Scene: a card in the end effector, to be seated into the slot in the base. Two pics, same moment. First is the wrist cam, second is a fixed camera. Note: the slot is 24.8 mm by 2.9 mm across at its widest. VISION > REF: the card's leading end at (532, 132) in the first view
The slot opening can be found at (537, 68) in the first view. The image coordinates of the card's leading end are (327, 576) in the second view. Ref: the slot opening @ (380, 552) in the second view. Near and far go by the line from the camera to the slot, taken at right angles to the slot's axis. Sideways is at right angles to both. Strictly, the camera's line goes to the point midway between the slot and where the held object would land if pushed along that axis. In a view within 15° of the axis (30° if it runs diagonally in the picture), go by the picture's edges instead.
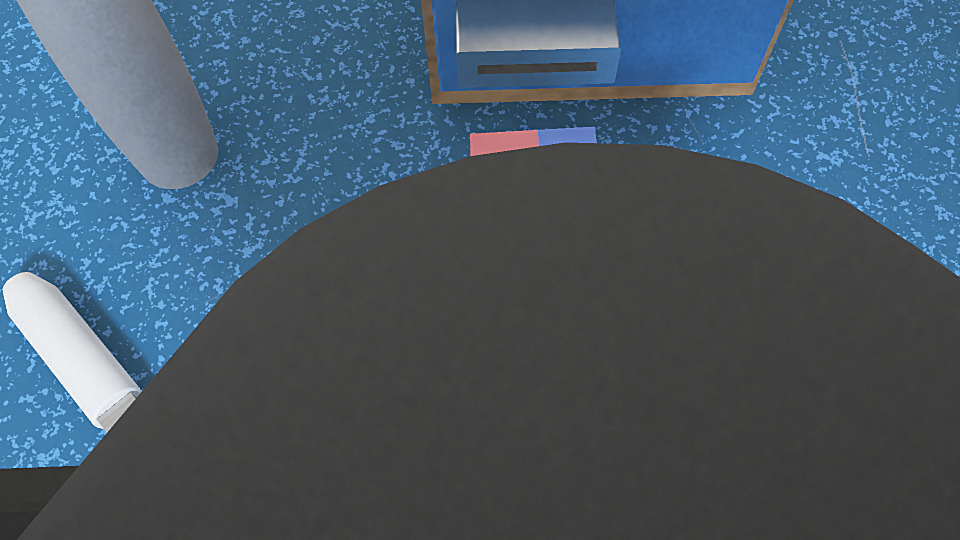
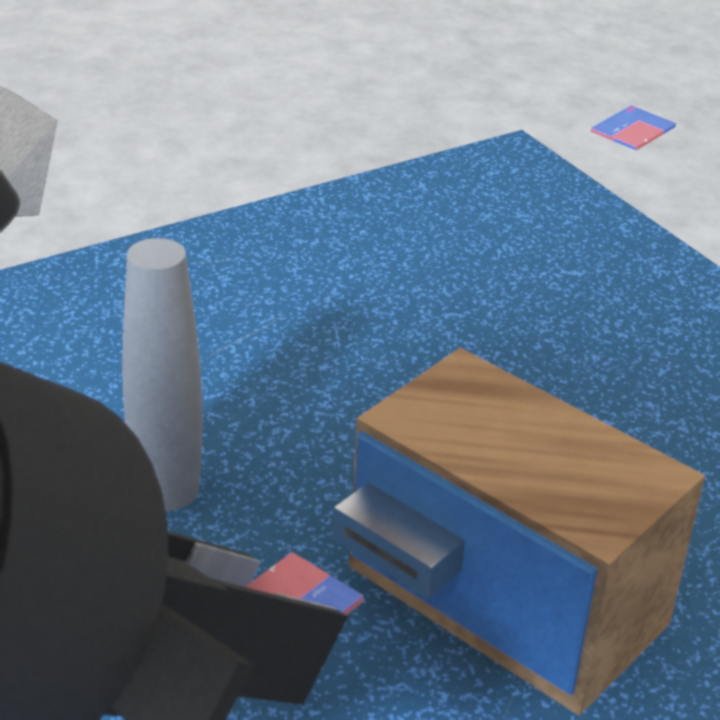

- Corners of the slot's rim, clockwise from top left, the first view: (477, 65), (598, 61), (596, 70), (477, 74)
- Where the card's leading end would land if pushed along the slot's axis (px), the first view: (527, 58)
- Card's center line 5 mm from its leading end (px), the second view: (314, 586)

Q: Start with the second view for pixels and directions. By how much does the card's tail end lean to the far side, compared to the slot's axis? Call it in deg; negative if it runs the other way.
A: 0
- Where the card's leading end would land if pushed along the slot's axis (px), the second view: (374, 539)
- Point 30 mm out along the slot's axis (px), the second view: (301, 613)
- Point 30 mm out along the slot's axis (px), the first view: (545, 192)
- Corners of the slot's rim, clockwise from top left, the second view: (344, 525), (417, 571), (416, 579), (344, 533)
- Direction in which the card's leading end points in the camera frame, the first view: [-0.02, -0.90, 0.44]

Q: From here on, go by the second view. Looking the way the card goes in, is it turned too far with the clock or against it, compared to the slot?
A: Against it

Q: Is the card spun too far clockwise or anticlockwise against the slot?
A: anticlockwise
